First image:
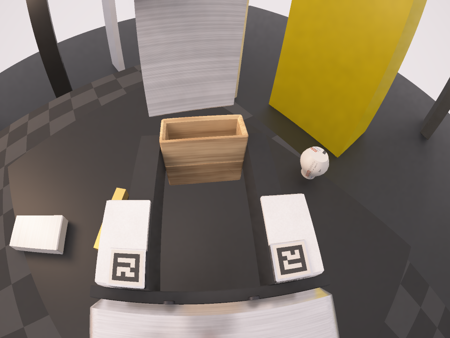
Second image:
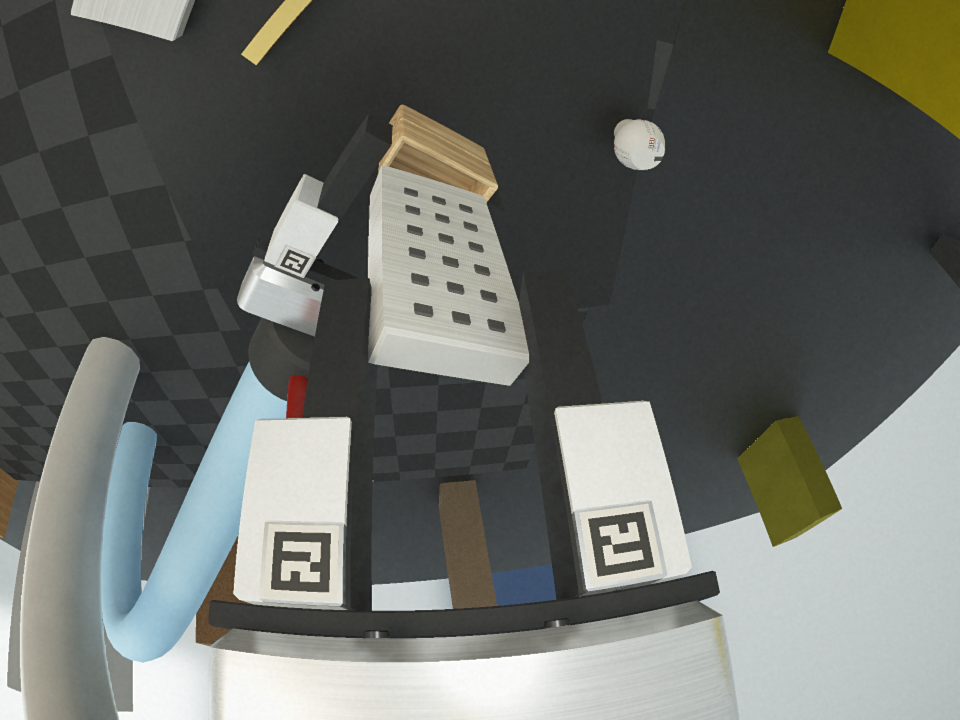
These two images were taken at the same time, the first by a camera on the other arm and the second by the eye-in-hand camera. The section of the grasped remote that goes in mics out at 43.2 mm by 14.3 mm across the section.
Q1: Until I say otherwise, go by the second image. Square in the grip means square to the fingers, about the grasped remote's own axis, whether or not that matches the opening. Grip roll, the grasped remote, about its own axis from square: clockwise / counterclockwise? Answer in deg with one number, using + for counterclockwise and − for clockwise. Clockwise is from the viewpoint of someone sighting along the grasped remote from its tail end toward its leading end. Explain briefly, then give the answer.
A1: Across its leading end, its midline runs from [378, 179] to [473, 207]
Square in the fingers, that would run from [376, 198] to [478, 189]
So it's rolled about 25° clockwise
So: -25
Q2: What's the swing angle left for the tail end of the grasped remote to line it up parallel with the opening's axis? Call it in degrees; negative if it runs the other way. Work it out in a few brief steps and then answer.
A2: Leading end at [427, 193]
50 mm back along its center line: [439, 273]
If it were straight, that would be at [436, 272]
The difference has a component of 2.8 px right
At about 3.16 px/mm, that's 2.8 / 3.16 = 0.9 mm
Its tail end leans asin(0.9 / 50) = 1° that way, so its leading end points left
So: 1
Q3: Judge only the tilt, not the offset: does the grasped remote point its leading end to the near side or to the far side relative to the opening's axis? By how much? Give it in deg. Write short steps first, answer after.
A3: If it were straight, the grasped remote would be seen about 30° from end-on
It's seen about 31° from end-on
Its tail end leans 31 - 30 = 1° to the far side, so its leading end points to the near side
So: near side, 1°
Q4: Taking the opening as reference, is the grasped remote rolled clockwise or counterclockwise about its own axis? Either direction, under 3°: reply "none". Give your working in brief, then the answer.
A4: Across its leading end, its midline runs from [378, 179] to [473, 207]
Matched to the opening, that would run from [382, 172] to [469, 213]
So it's rolled about 9° counterclockwise
So: counterclockwise
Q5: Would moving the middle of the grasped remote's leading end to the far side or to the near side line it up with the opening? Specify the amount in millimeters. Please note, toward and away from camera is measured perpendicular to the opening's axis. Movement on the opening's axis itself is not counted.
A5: far side, 3.7 mm
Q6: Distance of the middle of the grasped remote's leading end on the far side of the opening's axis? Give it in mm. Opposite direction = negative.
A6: -3.7
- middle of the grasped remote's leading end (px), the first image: [189, 104]
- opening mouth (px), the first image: [203, 126]
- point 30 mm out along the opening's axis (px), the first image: [202, 80]
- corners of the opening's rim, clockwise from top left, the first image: [165, 121], [237, 117], [242, 133], [164, 138]
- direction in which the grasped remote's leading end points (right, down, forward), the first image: [-0.08, 0.63, 0.78]
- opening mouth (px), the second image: [439, 179]
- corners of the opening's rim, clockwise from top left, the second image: [404, 143], [490, 188], [471, 212], [386, 171]
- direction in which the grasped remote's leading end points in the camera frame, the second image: [-0.16, -0.77, 0.61]
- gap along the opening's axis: 16.9 mm
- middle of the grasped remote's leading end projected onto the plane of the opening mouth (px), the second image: [425, 174]
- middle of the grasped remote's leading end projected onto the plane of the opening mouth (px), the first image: [191, 128]
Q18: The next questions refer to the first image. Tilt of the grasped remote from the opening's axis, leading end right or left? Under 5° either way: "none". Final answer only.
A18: none
